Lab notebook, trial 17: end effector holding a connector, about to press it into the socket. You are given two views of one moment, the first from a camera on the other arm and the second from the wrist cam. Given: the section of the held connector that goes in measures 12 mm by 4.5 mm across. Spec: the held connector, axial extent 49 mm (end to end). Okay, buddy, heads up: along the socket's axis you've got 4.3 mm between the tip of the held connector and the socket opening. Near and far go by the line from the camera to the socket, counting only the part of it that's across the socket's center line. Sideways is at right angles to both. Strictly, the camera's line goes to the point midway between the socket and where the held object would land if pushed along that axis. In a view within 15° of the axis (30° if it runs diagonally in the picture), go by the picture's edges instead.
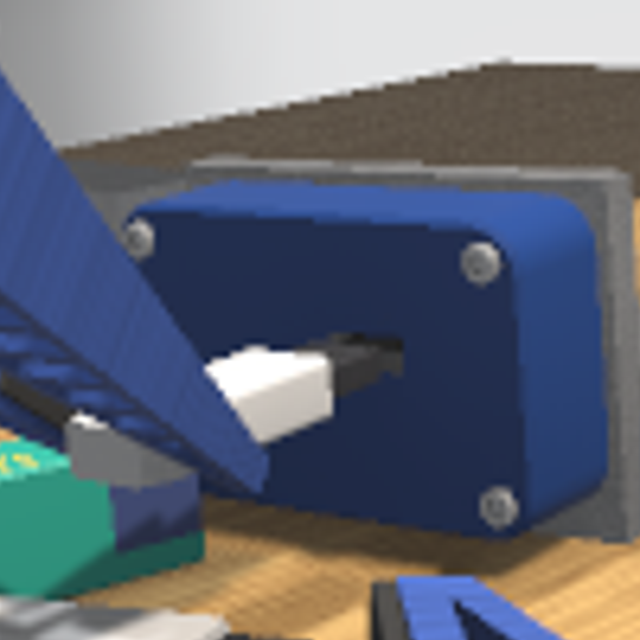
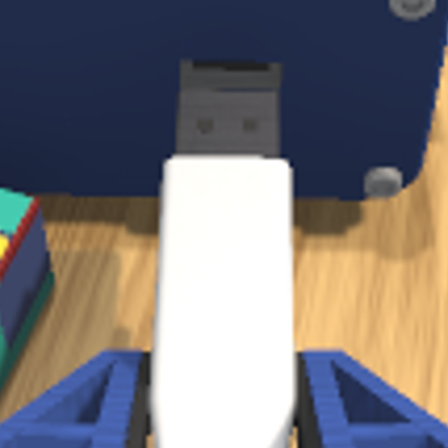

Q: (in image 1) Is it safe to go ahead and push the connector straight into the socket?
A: Yes. It's lined up and straight, so slide it straight in.

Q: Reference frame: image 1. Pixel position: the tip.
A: [346, 360]

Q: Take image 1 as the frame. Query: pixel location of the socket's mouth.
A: [367, 352]

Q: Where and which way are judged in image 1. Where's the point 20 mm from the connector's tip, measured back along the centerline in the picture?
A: [253, 397]

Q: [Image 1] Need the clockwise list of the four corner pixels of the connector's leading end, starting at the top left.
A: [311, 341], [380, 348], [382, 380], [314, 372]

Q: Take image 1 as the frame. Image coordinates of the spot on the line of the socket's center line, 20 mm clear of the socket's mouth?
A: [275, 388]

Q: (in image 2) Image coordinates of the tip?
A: [228, 102]

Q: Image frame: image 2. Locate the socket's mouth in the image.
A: [230, 76]

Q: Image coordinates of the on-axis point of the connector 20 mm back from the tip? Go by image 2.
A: [225, 236]

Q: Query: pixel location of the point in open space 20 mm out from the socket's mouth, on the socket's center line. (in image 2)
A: [228, 204]

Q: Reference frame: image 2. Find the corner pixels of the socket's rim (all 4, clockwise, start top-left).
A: [178, 60], [282, 62], [281, 91], [179, 89]

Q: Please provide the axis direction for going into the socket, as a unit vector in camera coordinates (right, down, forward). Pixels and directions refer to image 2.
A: [0.02, -0.72, 0.69]

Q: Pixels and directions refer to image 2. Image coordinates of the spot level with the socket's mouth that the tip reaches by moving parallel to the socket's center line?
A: [228, 76]

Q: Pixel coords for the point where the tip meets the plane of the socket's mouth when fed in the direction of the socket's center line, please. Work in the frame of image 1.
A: [365, 353]
